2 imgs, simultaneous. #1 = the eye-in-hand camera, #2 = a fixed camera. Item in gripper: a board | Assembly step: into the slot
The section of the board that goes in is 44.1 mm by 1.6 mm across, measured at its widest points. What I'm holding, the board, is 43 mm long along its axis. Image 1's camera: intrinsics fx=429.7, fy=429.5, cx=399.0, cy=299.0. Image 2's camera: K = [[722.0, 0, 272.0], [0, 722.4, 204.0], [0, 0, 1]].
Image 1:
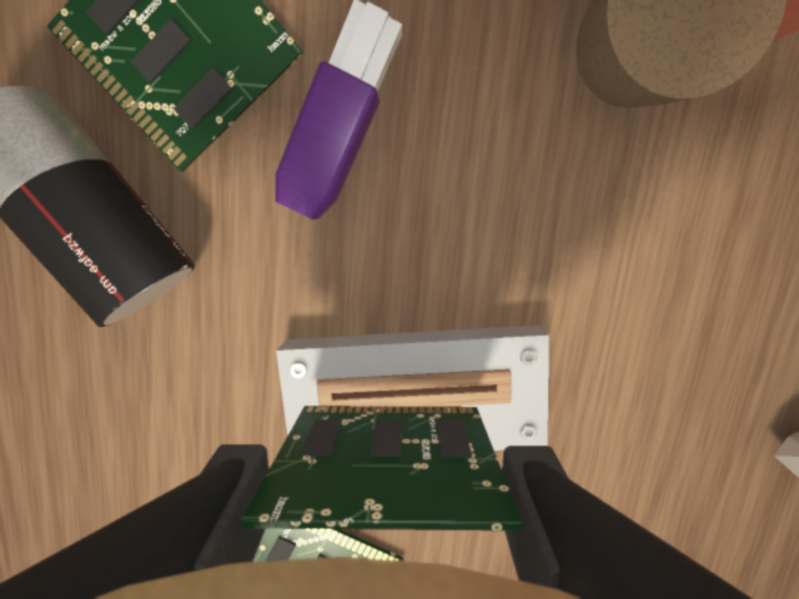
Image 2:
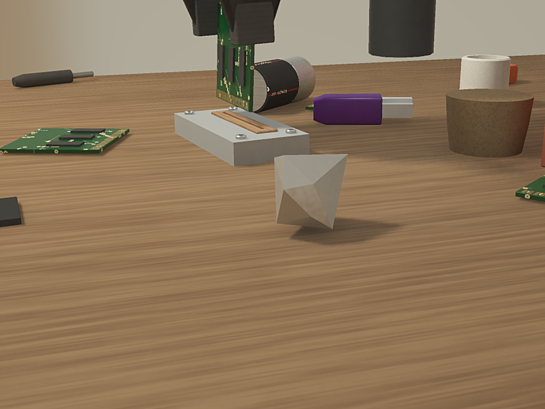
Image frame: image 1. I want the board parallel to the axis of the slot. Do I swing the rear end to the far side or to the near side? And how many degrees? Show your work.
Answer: Leading end at (390, 408)
30 mm back along its center line: (385, 476)
If it were straight, that would be at (385, 484)
The difference has a component of 7.4 px to the near side
At about 4.69 px/mm, that's 7.4 / 4.69 = 1.6 mm
Its rear end leans asin(1.6 / 30) = 3° that way, so its leading end points to the far side
Answer: 3° to the far side
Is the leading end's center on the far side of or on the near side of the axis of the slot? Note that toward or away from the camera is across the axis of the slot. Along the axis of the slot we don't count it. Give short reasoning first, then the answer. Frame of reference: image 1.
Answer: Image 1: leading end at (390, 408), slot at (414, 392)
Image 2: leading end at (233, 104), slot at (242, 119)
Let g be the gap along the axis, d the offset away from image 1's camera, and s the offset to the right in image 1
s ≈ -6.1 mm
In image 1 it looks 3.8 mm out along the axis: 0.43 g + 0.9 d + 0.06 s = 3.8
In image 2 it looks 6.8 mm out along the axis: 0.98 g - 0.06 d - 0.17 s = 6.8
Solving: g = 6.0 mm, d = 1.8 mm
Answer: far side
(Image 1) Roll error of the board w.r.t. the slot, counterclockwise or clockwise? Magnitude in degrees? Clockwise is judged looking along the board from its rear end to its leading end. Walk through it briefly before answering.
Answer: Across its leading end, its midline runs from (305, 408) to (475, 409)
Matched to the slot, that would run from (306, 413) to (475, 404)
So it's rolled about 4° clockwise
Answer: 4° clockwise
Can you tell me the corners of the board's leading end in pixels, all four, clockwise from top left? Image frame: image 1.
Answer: (305, 405), (475, 406), (475, 412), (305, 411)
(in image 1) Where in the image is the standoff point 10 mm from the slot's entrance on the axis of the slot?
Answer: (415, 410)
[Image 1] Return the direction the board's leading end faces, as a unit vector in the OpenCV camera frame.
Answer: [0.01, -0.17, 0.98]
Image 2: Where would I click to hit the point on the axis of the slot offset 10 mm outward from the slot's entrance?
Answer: (241, 96)
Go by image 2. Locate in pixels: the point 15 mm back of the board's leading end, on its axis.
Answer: (234, 69)
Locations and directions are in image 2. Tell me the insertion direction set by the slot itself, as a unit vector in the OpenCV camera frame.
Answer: [0.01, 0.95, 0.30]
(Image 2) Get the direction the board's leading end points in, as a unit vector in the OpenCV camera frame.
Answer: [-0.04, 0.96, 0.28]
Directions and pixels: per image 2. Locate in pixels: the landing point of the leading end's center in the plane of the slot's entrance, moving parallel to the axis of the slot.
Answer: (234, 117)
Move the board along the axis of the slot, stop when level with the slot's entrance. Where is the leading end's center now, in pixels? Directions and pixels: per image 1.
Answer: (391, 398)
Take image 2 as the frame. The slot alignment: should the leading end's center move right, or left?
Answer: right
